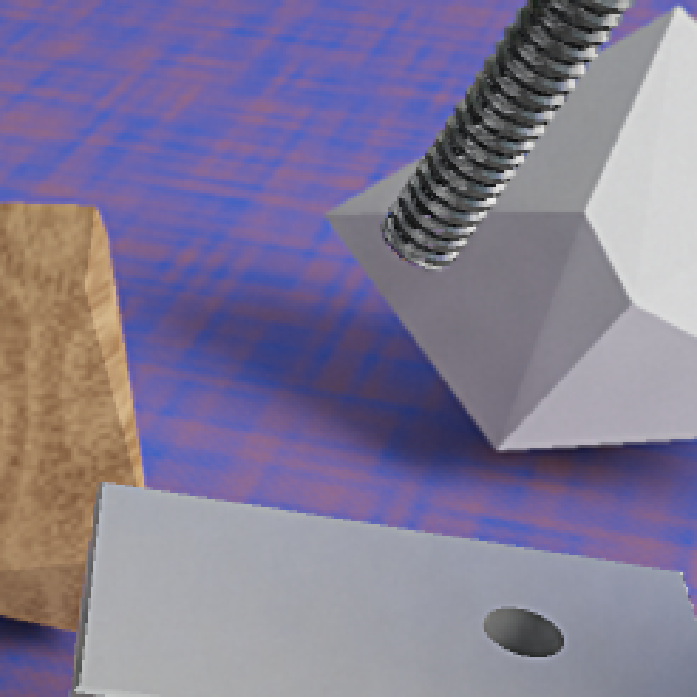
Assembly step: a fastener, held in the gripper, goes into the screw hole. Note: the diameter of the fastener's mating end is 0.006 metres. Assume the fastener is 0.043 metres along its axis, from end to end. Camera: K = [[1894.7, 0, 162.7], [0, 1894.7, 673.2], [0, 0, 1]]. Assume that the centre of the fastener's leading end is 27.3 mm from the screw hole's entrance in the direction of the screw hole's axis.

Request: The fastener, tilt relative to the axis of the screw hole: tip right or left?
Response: left

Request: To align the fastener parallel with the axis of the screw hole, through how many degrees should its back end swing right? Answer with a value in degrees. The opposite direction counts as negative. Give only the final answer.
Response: -18

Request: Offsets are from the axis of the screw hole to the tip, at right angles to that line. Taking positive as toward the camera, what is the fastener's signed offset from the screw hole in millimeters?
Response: -2.1 mm

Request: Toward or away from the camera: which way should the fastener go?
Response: Toward the camera

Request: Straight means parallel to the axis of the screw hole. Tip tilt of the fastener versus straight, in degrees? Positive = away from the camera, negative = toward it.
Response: +10°
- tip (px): [415, 243]
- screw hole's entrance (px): [523, 632]
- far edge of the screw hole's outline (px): [528, 610]
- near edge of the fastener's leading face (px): [405, 263]
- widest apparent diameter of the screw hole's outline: 83 px
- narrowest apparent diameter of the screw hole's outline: 44 px
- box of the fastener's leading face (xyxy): [379, 214, 451, 272]
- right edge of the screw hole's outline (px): [563, 643]
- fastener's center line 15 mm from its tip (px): [529, 74]
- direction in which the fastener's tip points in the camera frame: [-0.39, 0.56, 0.73]
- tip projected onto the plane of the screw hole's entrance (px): [333, 562]
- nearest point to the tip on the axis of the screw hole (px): [632, 312]
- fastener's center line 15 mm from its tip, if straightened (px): [470, 32]
